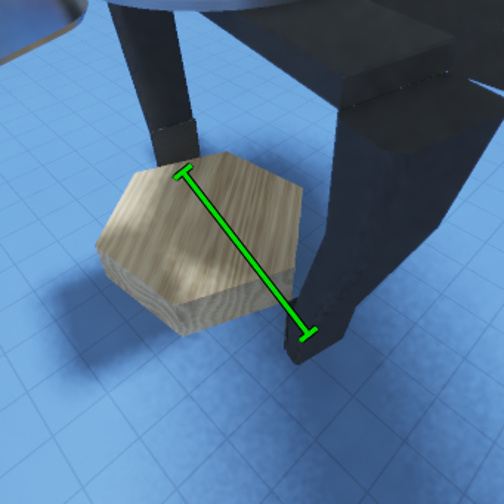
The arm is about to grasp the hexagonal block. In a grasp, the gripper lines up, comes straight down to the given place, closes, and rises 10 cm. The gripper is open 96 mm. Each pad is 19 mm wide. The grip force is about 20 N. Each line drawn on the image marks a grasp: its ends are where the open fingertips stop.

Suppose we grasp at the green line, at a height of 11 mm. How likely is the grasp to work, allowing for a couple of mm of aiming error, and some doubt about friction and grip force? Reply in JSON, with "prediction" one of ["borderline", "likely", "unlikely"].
{"prediction": "likely"}
